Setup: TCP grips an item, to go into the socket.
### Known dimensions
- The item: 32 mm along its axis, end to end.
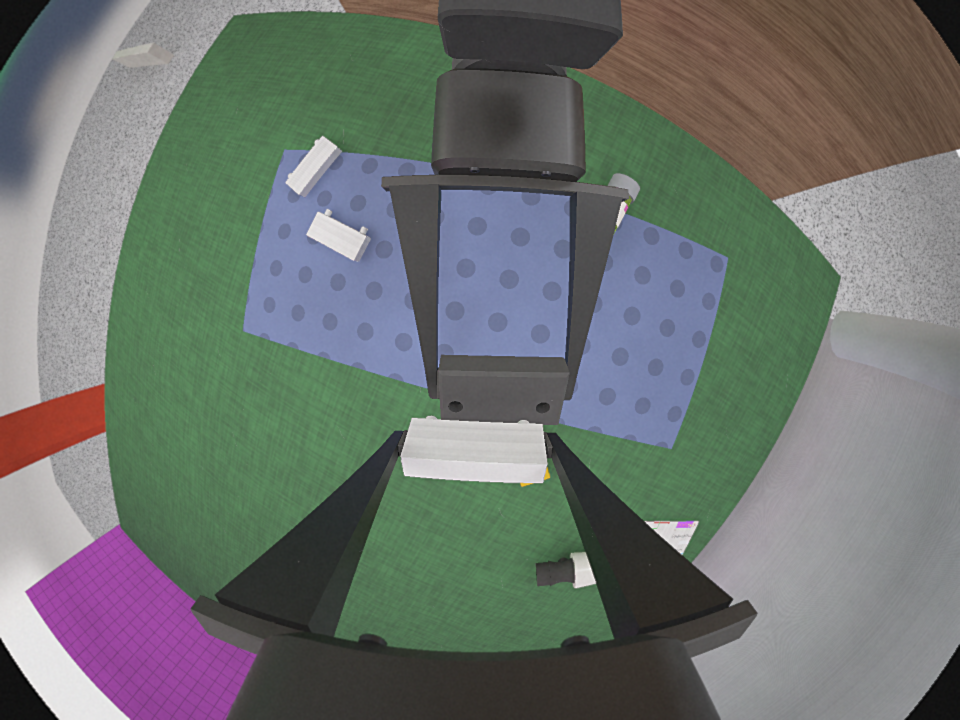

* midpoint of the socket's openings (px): (499, 407)
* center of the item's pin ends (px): (477, 422)
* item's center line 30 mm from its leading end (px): (473, 468)
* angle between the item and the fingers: 19.1°
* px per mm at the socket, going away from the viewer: 1.5
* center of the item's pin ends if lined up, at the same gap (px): (500, 420)
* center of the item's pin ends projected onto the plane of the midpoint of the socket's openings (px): (477, 408)

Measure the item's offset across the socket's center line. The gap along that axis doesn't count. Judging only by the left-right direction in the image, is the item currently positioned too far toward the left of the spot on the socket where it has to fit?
Yes

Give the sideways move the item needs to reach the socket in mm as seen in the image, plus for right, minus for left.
+11.5 mm

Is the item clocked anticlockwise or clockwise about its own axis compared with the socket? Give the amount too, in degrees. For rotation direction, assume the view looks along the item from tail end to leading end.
anticlockwise, 0.6°

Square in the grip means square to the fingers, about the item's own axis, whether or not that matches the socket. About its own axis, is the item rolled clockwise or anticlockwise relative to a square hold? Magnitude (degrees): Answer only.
0.0°

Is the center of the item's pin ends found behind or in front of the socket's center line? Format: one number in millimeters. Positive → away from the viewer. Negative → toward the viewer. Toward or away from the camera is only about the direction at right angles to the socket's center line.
0.4

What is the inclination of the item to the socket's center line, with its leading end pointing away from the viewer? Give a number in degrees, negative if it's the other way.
1.1
